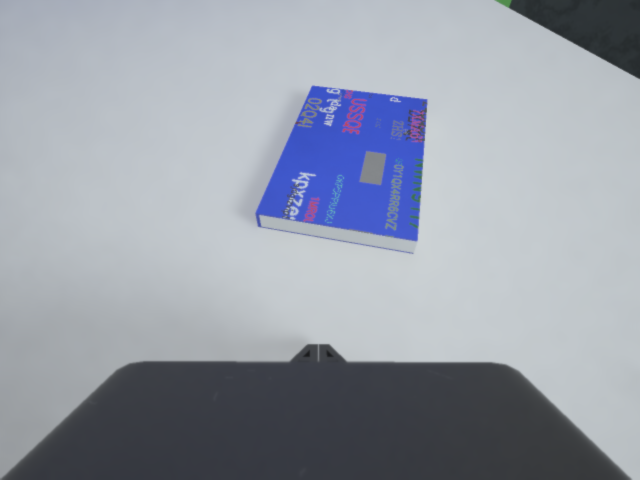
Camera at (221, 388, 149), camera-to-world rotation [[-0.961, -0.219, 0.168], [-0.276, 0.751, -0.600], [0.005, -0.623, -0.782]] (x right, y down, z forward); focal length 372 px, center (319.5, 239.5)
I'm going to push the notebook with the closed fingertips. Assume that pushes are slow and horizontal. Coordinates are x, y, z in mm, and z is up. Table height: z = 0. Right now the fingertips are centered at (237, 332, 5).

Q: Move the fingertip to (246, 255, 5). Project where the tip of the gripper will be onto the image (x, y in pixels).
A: (343, 210)

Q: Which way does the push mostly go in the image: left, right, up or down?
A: up

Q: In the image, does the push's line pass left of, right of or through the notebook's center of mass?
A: Through it

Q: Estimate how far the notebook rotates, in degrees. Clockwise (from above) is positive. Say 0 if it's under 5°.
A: 0
